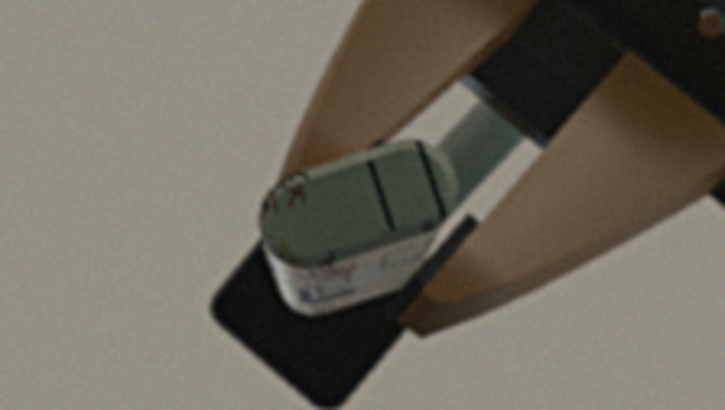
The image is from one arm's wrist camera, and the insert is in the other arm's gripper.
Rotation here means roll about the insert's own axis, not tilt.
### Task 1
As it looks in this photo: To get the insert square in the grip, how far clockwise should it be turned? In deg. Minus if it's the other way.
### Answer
-32
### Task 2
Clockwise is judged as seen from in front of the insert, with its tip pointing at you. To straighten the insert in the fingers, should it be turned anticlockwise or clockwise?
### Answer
anticlockwise
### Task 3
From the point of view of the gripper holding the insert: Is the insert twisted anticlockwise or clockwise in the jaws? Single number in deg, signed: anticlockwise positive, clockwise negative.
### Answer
32
